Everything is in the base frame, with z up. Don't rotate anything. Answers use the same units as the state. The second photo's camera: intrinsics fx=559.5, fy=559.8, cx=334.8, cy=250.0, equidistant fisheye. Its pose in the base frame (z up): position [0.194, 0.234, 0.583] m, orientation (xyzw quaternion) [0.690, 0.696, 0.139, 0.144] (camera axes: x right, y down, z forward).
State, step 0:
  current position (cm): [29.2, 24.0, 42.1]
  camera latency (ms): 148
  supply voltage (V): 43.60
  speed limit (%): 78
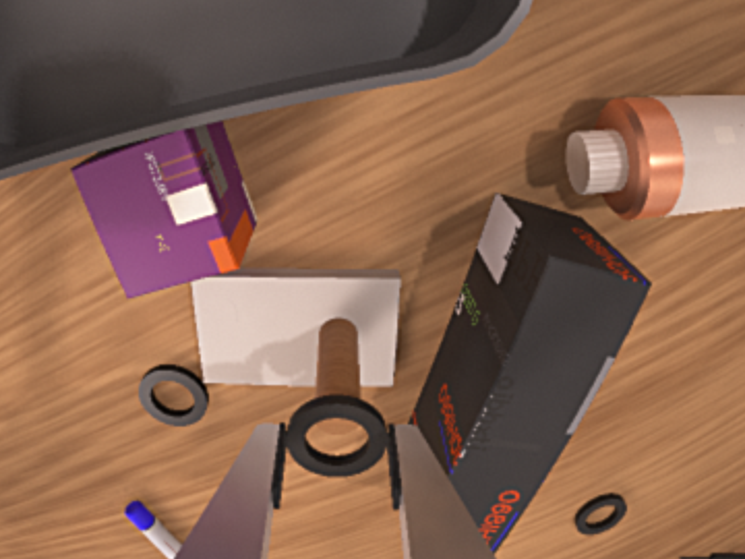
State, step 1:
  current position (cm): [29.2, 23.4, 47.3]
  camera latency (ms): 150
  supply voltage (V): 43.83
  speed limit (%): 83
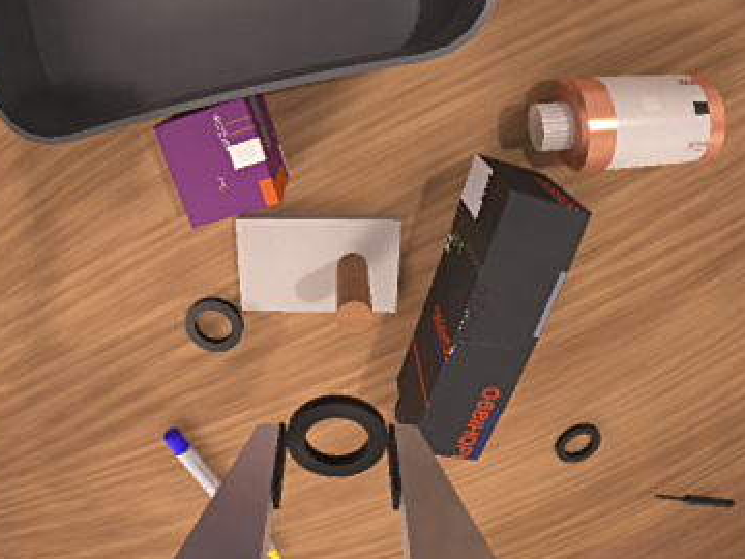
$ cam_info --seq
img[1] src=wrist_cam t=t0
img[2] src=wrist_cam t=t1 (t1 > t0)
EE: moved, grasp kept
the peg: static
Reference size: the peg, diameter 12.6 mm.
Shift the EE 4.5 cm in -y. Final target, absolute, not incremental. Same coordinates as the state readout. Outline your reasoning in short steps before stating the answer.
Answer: Now at [29.2, 23.4, 47.3]
Move by [0.0, -4.5, 0.0]
x: 29.2 + 0.0 = 29.2
y: 23.4 - 4.5 = 18.9
z: 47.3 + 0.0 = 47.3
Final answer: [29.2, 18.9, 47.3]

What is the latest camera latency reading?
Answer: 150 ms
